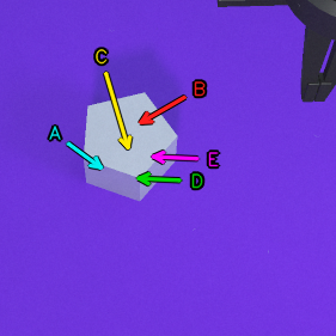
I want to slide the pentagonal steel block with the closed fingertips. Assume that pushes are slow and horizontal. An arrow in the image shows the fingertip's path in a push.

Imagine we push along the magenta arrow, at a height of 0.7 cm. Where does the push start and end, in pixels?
From (197, 158) to (153, 156)

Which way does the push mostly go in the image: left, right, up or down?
left

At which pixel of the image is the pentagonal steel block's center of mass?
(127, 146)

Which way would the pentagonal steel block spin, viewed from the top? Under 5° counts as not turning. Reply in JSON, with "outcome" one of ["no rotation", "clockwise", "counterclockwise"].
{"outcome": "no rotation"}
